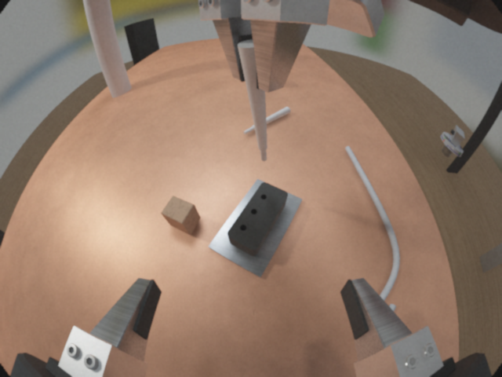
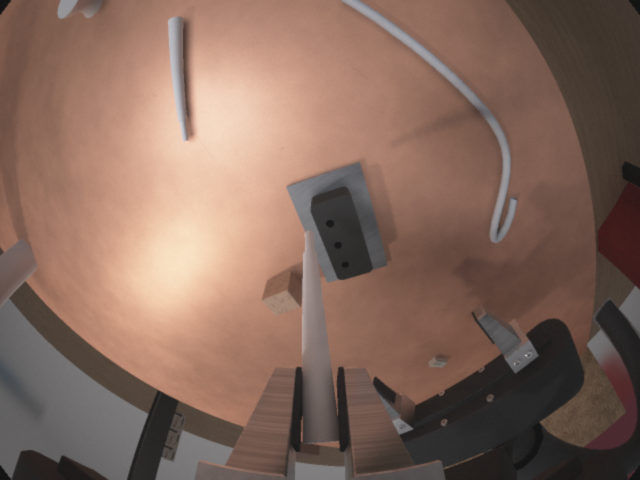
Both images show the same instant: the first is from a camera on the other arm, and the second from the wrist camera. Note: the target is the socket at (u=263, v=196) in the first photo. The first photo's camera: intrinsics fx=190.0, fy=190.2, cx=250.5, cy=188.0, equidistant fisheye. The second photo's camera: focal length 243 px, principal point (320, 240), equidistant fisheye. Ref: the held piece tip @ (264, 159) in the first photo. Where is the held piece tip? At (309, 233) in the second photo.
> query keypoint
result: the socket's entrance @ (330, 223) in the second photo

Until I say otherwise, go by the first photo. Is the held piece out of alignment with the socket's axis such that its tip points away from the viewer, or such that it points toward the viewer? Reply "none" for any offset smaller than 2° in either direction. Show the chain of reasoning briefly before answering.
Tip at (264, 159)
50 mm back along its center line: (257, 103)
If it were straight, that would be at (267, 94)
The difference has a component of 7.9 px toward the viewer
At about 0.84 px/mm, that's 7.9 / 0.84 = 9.4 mm
Its tail end leans asin(9.4 / 50) = 11° that way, so its tip points away from the viewer
=> away
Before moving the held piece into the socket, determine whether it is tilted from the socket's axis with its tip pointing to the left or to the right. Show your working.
Tip at (264, 159)
50 mm back along its center line: (257, 103)
If it were straight, that would be at (267, 94)
The difference has a component of 9.0 px to the left
At about 1.92 px/mm, that's 9.0 / 1.92 = 4.7 mm
Its tail end leans asin(4.7 / 50) = 5° that way, so its tip points to the right
=> right
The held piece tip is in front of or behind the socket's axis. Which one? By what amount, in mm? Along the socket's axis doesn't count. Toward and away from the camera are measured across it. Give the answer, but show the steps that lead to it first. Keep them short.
The first photo: tip at (264, 159), socket at (263, 196)
The second photo: tip at (309, 233), socket at (330, 223)
Let g be the gap along the axis, d the offset away from the first photo's camera, and s the offset to the right in the first photo
s ≈ -1.8 mm
In the first photo it looks 26.7 mm out along the axis: 0.56 g + 0.83 d + 0.01 s = 26.7
In the second photo it looks 3.7 mm out along the axis: 0.43 g - 0.7 d - 0.56 s = 3.7
Solving: g = 28.0 mm, d = 13.3 mm
=> behind, 13.3 mm
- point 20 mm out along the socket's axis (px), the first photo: (265, 180)
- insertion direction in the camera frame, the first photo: [0.01, 0.59, 0.81]
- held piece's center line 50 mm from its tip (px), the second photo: (314, 336)
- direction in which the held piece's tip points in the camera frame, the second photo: [-0.06, -0.65, 0.75]
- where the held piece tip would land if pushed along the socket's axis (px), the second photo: (311, 210)
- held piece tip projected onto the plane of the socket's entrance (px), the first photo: (262, 183)
